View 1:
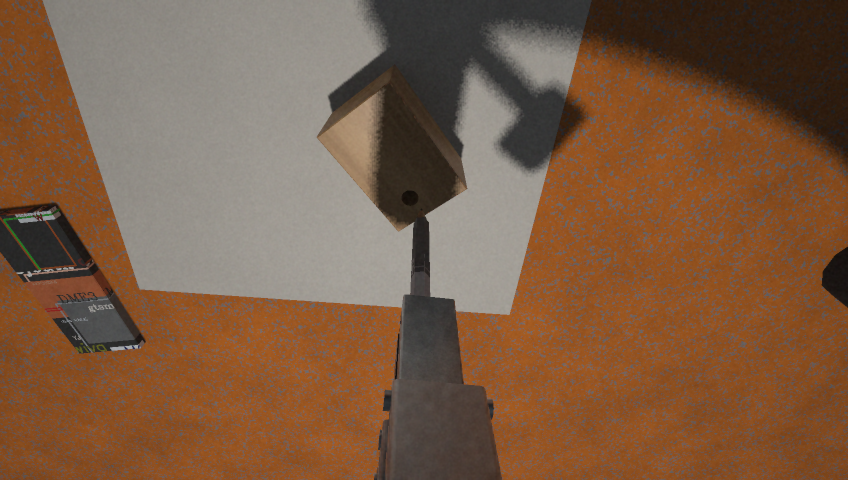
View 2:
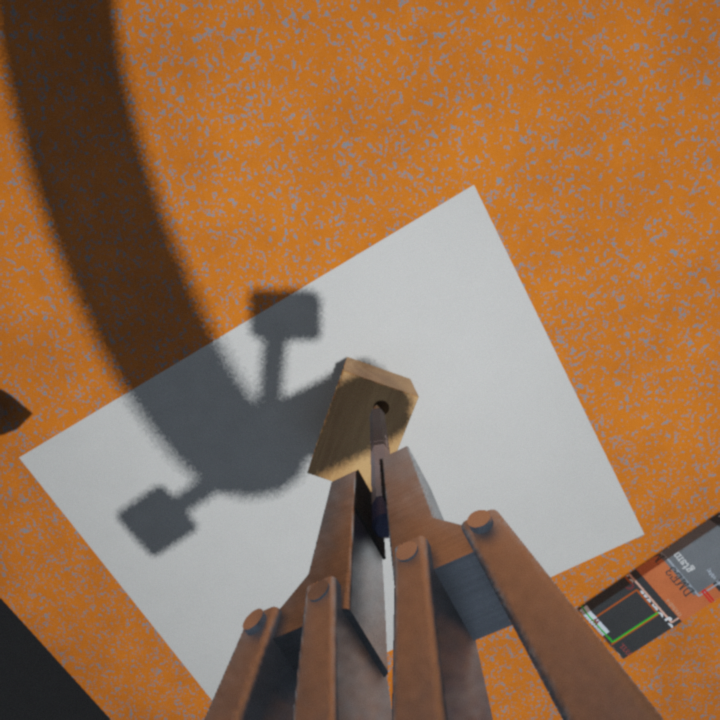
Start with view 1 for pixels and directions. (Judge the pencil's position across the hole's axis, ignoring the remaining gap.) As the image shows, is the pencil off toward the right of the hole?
Yes
